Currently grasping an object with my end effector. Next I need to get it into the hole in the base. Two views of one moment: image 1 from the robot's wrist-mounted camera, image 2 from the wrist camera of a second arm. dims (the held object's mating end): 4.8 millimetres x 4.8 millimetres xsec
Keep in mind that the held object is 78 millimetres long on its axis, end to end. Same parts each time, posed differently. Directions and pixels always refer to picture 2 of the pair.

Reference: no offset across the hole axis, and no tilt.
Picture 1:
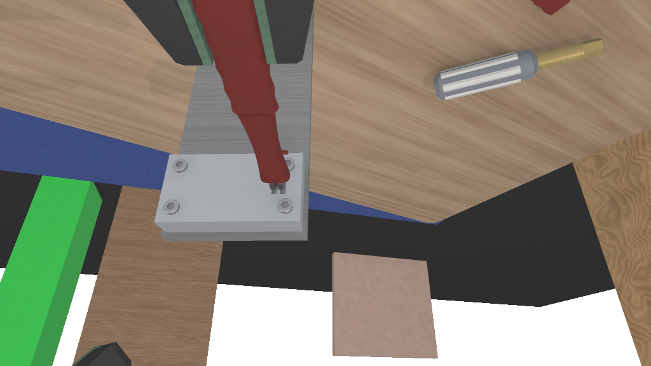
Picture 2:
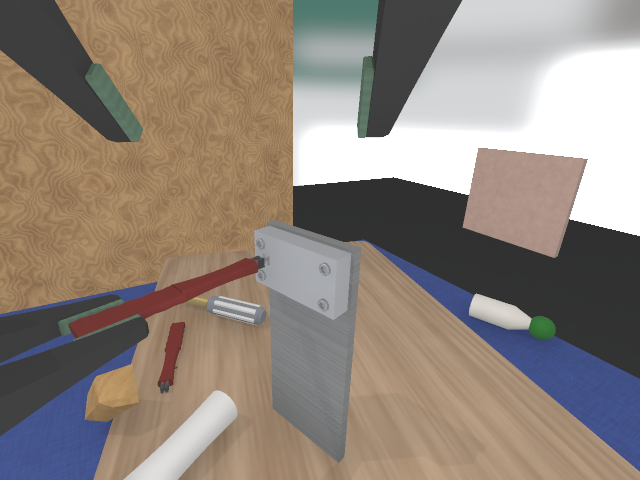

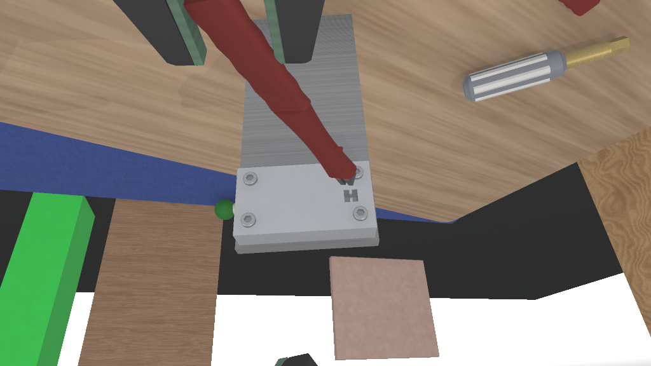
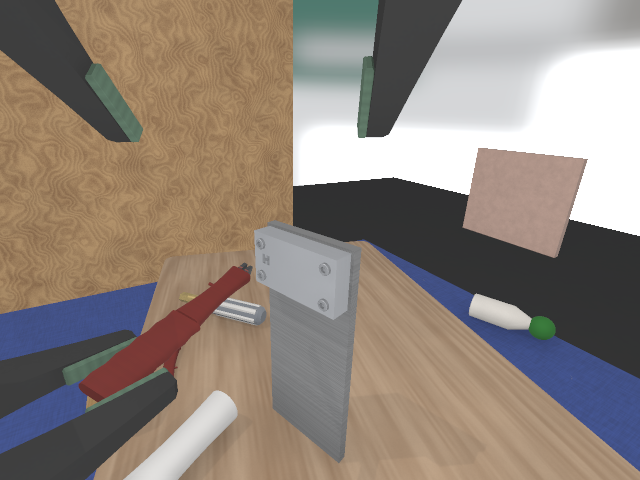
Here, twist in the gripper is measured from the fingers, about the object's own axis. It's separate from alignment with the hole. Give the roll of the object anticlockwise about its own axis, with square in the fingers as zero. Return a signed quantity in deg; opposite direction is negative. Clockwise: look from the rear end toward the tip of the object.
-17
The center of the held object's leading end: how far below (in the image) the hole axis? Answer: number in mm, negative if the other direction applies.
0.8
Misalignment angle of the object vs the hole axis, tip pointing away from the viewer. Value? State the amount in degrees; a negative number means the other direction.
18
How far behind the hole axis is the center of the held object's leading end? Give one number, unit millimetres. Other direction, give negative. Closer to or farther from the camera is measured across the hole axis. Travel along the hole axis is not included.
-0.7
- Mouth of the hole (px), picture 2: (265, 259)
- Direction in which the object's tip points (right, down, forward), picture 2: [0.32, -0.35, 0.88]

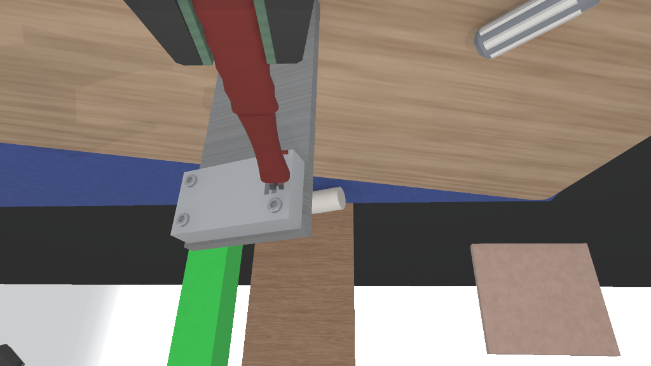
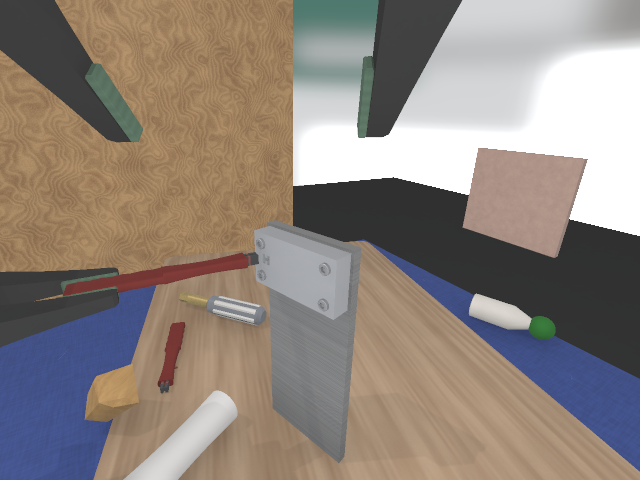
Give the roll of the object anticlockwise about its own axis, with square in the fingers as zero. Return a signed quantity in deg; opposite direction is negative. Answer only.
0
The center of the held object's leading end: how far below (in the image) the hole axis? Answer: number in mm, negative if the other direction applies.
-2.3
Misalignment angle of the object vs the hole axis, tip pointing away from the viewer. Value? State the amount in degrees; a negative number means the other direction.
-18
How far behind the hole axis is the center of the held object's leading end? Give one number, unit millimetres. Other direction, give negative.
3.5
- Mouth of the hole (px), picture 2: (265, 259)
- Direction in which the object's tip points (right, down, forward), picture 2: [0.87, -0.15, 0.46]
